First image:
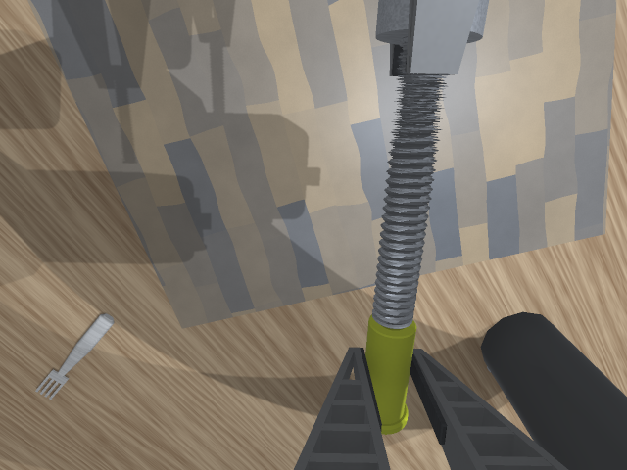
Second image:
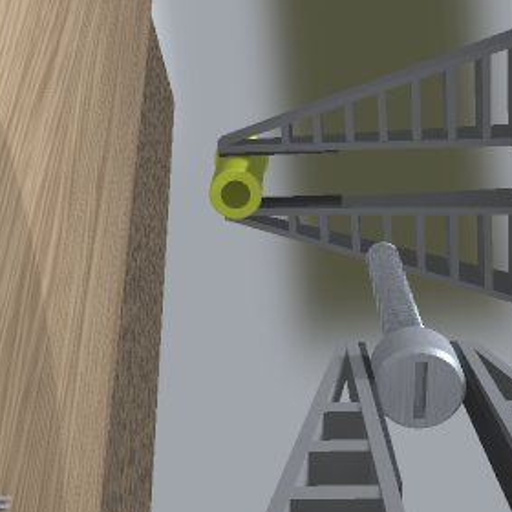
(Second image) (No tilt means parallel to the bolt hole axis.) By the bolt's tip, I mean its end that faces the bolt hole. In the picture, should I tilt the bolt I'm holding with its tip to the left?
Yes
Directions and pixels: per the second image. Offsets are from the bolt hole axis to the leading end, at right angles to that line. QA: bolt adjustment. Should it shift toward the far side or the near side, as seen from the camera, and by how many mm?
Near side, 11.2 mm
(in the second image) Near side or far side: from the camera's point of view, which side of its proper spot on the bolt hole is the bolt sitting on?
Far side
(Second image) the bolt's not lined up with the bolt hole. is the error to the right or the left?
to the right
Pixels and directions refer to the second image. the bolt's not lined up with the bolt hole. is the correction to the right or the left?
to the left
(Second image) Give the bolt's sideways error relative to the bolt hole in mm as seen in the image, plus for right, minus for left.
+35.7 mm
